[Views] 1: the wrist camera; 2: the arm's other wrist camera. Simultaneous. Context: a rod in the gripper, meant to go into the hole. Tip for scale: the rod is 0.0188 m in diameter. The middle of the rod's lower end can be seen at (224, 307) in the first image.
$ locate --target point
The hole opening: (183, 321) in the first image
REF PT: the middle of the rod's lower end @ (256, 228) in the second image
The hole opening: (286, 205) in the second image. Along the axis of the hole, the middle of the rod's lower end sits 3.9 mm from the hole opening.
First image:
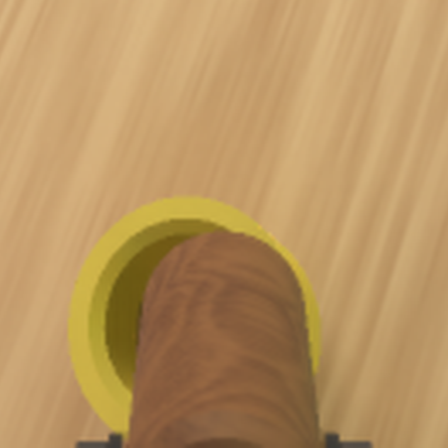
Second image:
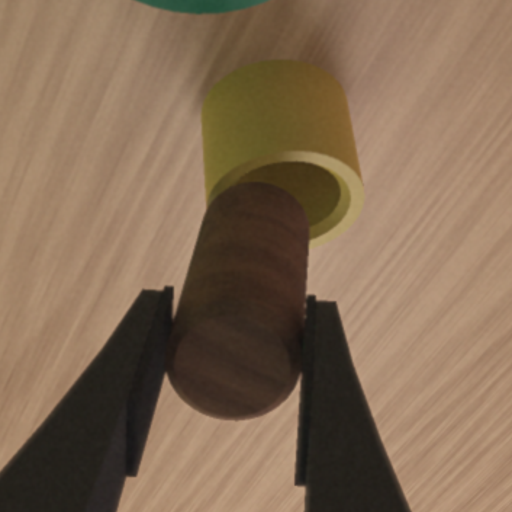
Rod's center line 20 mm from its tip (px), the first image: (224, 389)
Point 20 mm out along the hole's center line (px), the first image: (148, 308)
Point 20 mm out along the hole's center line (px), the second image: (297, 299)
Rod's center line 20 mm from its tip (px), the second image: (247, 281)
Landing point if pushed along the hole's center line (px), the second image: (254, 211)
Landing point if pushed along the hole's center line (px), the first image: (229, 309)
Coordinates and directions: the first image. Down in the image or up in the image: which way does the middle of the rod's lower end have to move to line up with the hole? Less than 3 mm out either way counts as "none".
none
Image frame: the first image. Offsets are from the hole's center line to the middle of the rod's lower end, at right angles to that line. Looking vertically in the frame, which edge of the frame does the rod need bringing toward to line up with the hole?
The bottom edge
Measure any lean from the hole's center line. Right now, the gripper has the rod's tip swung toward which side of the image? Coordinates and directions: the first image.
Left
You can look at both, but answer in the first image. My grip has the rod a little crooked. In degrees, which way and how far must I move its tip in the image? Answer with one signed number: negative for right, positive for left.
-8°
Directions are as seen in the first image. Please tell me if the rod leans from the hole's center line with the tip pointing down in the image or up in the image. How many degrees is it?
27° up
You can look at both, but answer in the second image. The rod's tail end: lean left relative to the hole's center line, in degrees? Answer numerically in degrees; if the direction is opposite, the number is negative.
6
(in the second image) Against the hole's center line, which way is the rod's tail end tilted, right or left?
Left
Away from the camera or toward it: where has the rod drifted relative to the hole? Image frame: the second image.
Away from it
